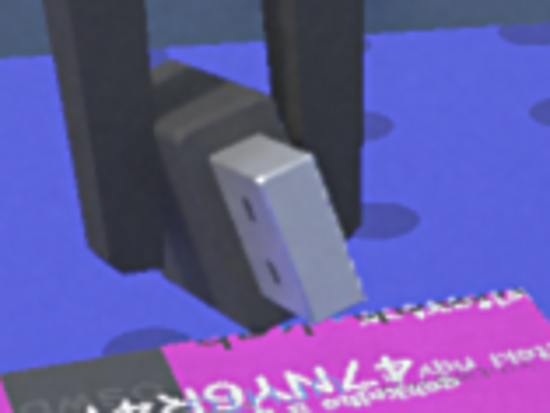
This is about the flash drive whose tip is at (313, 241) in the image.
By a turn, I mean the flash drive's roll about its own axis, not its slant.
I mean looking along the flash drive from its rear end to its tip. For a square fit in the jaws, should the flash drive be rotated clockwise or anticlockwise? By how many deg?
17 degrees anticlockwise
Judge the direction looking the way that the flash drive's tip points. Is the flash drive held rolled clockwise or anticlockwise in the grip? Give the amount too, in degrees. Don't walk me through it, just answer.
17 degrees clockwise
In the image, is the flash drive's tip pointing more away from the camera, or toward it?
Toward
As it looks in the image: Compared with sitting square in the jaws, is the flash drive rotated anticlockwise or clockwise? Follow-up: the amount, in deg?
17 degrees anticlockwise
